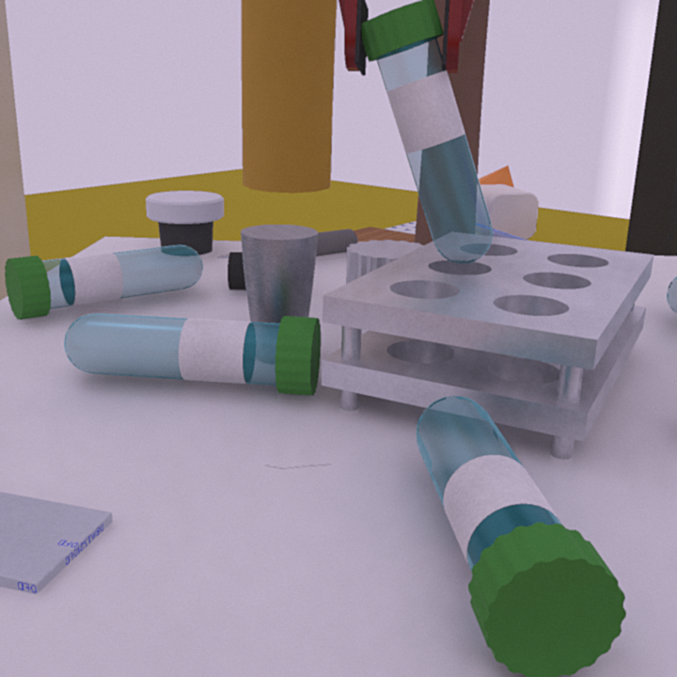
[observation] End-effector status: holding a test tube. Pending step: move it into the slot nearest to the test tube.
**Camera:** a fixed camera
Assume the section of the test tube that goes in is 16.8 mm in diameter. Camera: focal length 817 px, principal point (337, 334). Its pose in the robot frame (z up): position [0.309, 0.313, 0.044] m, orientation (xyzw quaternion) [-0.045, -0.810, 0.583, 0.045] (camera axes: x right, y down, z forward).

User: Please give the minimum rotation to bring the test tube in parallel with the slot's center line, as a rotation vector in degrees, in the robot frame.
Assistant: [-7, -19, 0]

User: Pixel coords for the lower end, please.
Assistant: (471, 261)

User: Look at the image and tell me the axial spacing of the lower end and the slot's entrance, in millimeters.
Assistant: 2.2 mm

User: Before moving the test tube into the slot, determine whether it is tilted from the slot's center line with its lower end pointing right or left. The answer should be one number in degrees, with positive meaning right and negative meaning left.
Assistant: 21

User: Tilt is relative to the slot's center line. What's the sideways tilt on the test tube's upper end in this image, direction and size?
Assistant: Left, 21°

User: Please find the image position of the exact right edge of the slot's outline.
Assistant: (491, 269)

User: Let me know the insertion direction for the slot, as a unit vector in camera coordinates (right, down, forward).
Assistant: [-0.02, 0.95, 0.32]

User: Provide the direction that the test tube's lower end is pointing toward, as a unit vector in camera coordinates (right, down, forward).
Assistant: [0.32, 0.92, 0.23]

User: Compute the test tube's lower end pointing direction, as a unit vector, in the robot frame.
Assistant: [-0.33, 0.12, -0.94]

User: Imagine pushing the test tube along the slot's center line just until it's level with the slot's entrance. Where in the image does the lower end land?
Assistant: (470, 268)

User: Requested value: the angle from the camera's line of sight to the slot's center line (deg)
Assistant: 77°

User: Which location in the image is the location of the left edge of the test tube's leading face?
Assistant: (465, 263)

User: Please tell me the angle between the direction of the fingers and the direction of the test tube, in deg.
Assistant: 22°

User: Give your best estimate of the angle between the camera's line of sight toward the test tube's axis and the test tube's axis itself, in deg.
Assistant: 79°

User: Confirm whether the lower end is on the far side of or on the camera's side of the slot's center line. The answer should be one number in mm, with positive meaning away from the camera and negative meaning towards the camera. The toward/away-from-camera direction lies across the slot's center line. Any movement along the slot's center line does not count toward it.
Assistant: -1.1

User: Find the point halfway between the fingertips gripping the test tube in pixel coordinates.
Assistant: (401, 70)

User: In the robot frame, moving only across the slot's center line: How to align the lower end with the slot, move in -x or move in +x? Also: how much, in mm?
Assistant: +x, 2.6 mm
